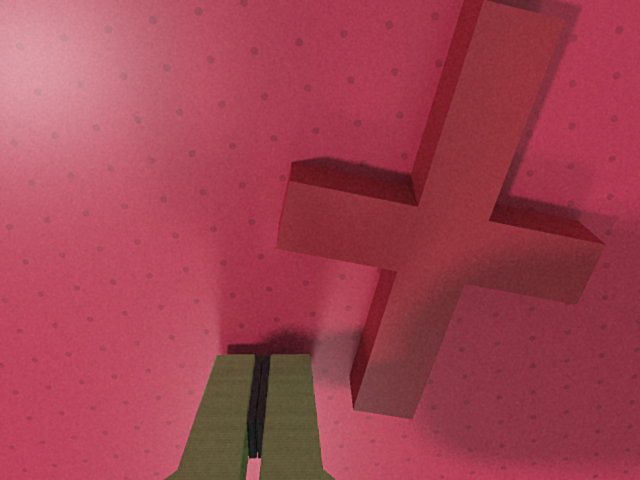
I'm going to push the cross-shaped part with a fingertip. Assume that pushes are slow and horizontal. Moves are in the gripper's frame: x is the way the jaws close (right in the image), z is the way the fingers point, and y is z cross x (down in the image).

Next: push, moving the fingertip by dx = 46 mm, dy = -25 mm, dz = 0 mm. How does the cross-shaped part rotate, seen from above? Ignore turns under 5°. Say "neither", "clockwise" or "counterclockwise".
counterclockwise

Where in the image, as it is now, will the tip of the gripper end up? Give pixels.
(471, 277)

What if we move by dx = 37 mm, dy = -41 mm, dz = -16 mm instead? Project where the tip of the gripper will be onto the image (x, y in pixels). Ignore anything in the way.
(458, 243)

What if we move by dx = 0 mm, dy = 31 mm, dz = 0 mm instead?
(267, 468)

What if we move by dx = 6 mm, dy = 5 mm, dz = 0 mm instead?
(290, 389)

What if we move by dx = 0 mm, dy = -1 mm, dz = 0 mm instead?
(263, 366)

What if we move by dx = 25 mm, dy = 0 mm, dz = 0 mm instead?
(369, 370)
